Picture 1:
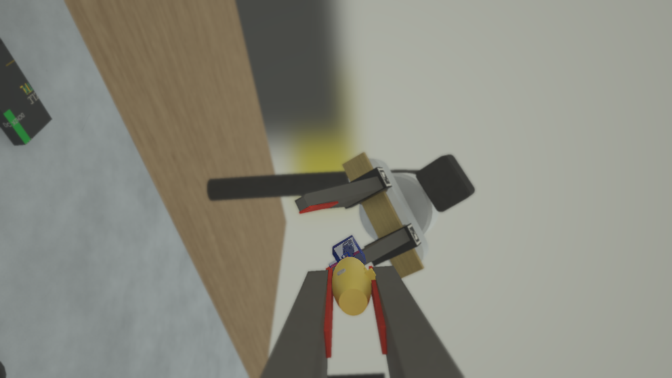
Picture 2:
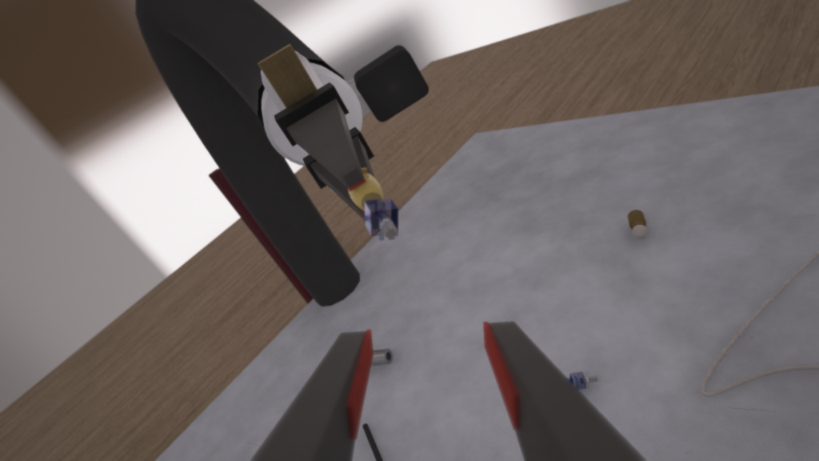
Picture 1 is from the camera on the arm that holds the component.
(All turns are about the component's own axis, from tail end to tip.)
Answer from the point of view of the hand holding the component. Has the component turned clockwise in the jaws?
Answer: No

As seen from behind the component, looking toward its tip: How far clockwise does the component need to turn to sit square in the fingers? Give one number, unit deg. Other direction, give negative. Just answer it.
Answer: 27.4

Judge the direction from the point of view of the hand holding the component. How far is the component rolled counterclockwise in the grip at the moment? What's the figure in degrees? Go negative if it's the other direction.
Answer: 27.4

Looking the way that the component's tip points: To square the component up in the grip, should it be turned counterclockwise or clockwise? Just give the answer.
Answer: Clockwise
